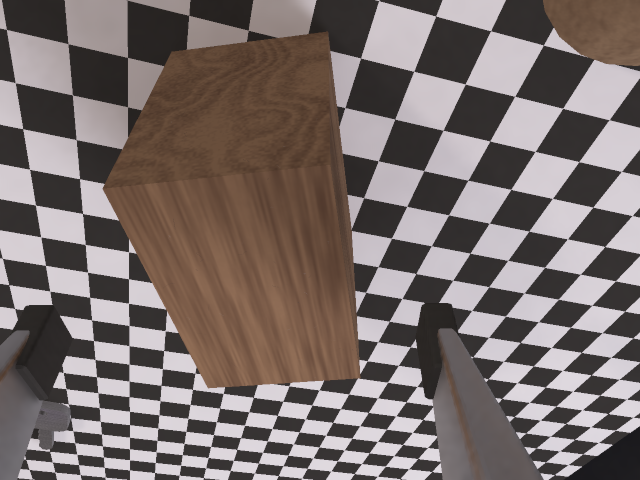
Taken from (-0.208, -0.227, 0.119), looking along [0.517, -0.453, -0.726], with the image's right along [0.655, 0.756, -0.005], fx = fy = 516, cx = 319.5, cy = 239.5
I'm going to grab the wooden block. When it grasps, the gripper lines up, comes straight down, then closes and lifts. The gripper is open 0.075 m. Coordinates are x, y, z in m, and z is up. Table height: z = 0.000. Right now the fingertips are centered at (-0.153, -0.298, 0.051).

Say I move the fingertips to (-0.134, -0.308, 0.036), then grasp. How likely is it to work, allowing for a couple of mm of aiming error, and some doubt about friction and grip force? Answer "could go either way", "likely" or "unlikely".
likely
